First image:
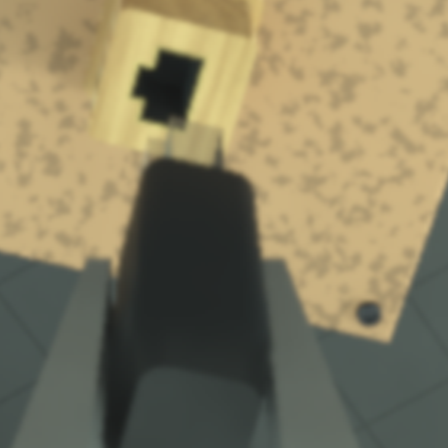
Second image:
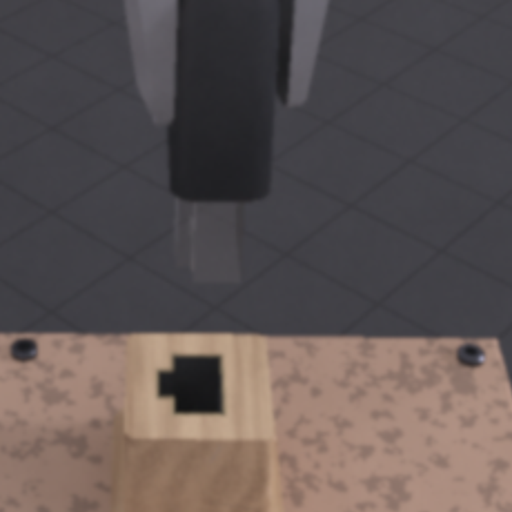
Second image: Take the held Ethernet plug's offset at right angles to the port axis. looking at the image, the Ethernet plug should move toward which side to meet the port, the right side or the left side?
the left side
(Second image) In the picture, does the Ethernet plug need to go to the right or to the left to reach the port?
It needs to go to the left.
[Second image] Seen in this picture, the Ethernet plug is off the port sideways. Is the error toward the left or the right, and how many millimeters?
Toward the right, 1.8 mm
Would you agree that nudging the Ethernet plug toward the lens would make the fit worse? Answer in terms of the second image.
No
